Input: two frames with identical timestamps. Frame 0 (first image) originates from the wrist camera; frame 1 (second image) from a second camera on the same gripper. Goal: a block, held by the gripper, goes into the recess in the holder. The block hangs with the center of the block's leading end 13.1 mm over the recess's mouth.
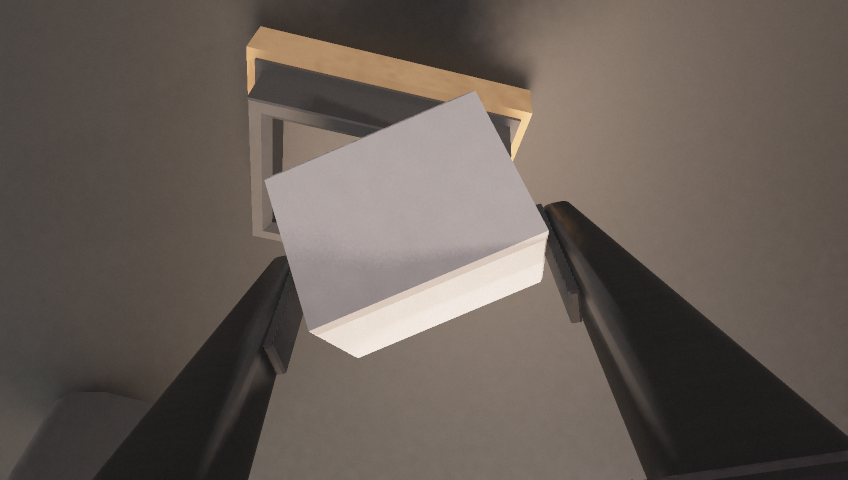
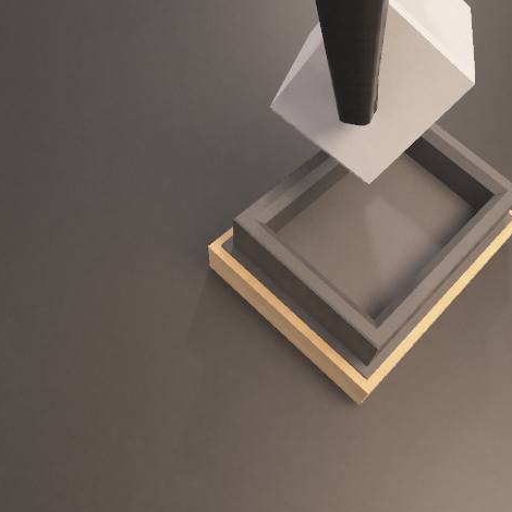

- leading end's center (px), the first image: x=384, y=165
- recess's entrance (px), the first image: x=368, y=200
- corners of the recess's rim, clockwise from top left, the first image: x=270, y=123, x=482, y=170, x=448, y=264, x=270, y=227
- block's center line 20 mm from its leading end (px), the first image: x=419, y=252
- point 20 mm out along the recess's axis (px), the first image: x=354, y=260
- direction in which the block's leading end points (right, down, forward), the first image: [-0.35, -0.85, 0.39]
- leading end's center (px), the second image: x=334, y=105
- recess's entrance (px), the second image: x=388, y=203
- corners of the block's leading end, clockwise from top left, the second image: x=309, y=40, x=381, y=101, x=363, y=182, x=272, y=110
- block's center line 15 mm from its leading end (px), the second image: x=377, y=56
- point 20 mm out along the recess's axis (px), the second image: x=410, y=151
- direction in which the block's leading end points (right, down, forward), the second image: [-0.63, 0.54, 0.56]
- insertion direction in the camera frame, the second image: [-0.17, 0.46, 0.87]
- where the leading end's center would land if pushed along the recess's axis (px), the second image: x=326, y=142
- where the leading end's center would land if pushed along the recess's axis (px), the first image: x=392, y=129
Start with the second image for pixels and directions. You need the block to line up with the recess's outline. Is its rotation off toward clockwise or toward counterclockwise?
It's off toward counterclockwise.
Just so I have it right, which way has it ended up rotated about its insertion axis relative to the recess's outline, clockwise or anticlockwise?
Anticlockwise
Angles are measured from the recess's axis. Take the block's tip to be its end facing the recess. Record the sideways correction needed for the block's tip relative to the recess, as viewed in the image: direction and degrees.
Right, 25.2°
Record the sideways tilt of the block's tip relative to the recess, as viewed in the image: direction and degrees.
Left, 25.2°
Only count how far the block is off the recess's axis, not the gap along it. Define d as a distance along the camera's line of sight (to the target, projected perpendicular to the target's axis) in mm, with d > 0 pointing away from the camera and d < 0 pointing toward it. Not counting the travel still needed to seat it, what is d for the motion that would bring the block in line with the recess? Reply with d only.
-12
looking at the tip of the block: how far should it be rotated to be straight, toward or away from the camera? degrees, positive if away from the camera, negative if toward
+21.0°
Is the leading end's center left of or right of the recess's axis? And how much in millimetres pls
18 mm left
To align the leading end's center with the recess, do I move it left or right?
right
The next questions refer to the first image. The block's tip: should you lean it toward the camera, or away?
away
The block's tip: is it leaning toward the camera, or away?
toward
